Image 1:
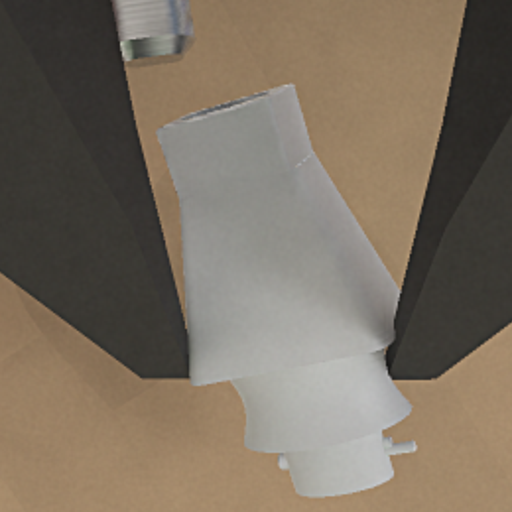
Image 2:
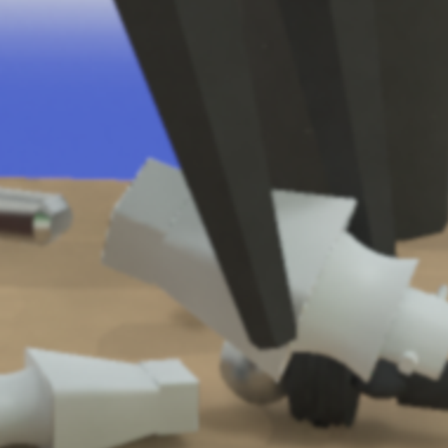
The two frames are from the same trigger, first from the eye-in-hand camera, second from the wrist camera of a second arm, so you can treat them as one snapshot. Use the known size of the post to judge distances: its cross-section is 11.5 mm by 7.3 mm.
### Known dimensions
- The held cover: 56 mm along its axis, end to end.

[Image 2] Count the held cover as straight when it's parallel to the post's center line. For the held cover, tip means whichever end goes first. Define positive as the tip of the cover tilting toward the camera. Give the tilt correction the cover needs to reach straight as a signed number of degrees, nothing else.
-14

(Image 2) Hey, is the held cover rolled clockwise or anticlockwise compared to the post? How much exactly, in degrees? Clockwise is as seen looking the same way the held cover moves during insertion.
Anticlockwise, 22°

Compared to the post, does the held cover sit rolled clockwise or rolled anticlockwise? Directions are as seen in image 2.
Anticlockwise

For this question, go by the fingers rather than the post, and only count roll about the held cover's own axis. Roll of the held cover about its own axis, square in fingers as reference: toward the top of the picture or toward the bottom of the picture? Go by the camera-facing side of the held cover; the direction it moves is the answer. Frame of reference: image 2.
Down

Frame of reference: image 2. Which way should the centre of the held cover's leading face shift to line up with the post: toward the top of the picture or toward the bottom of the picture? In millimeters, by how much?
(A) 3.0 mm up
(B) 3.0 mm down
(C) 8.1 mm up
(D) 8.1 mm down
B

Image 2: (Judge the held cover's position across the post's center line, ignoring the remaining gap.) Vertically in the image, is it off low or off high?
High

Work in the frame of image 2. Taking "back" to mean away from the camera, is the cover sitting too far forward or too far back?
too far back

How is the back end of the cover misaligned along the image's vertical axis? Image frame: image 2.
Tilted down

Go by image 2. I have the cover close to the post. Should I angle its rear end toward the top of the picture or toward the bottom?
Top
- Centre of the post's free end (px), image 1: [153, 60]
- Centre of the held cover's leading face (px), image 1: [225, 105]
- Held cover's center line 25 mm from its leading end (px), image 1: [282, 287]
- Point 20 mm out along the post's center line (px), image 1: [178, 216]
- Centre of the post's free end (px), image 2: [61, 221]
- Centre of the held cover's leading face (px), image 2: [124, 210]
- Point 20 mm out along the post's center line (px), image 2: [176, 236]
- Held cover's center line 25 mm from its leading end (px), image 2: [267, 269]
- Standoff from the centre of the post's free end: 7.1 mm
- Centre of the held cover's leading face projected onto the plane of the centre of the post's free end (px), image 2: [84, 205]
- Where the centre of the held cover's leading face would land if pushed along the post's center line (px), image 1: [216, 49]

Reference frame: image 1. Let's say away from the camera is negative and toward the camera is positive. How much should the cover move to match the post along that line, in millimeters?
-1.3 mm

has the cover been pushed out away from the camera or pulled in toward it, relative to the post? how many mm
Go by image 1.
pulled in toward the camera, 1.3 mm

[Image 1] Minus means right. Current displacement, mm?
-8.1 mm

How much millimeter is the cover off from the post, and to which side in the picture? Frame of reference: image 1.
8.1 mm to the right
